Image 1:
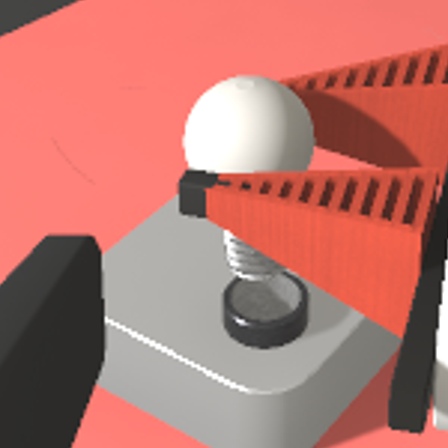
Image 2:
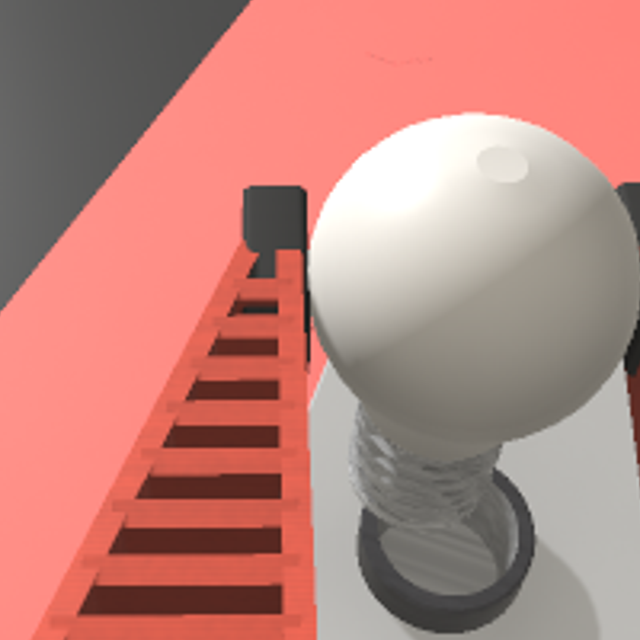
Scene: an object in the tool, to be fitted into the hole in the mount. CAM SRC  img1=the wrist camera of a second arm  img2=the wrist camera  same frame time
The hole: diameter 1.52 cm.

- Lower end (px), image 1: [259, 261]
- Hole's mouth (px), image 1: [265, 296]
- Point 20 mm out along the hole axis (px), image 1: [265, 224]
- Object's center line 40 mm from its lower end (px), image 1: [245, 97]
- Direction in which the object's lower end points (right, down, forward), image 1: [0.03, 0.89, 0.46]
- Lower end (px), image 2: [415, 471]
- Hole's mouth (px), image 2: [448, 527]
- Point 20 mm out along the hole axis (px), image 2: [473, 441]
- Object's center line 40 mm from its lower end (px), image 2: [494, 192]
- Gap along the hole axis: 13.9 mm
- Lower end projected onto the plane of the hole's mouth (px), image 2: [403, 528]
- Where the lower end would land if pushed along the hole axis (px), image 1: [260, 311]
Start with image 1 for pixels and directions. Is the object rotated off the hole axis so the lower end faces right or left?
Right
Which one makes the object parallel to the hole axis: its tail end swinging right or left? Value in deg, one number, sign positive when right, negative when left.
3
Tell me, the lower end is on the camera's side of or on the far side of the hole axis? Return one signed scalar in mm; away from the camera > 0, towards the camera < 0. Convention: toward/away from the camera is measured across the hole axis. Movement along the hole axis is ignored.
-4.7
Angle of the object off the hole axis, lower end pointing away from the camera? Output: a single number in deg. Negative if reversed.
-4
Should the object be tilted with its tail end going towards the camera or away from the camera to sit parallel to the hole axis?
Towards
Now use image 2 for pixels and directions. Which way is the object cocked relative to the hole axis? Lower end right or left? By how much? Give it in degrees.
Left, 1°
